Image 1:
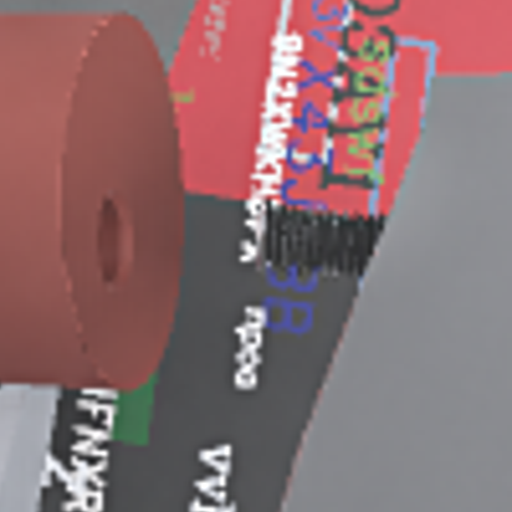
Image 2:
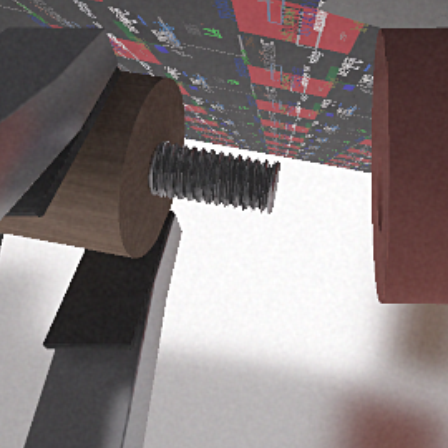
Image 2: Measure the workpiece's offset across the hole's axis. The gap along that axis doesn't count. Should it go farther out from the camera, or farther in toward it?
Farther in toward the camera, 1 mm.
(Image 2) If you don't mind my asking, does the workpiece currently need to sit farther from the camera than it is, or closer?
closer
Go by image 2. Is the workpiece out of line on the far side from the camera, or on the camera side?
On the far side from the camera, 1 mm.
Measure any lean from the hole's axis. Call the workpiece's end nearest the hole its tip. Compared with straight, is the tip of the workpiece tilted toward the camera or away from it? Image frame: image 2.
The tip is tilted 4° away from the camera.
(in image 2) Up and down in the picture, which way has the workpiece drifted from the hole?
Up
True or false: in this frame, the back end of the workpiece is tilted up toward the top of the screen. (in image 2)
True
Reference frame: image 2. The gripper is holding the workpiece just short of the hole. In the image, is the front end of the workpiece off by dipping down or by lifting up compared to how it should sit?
down
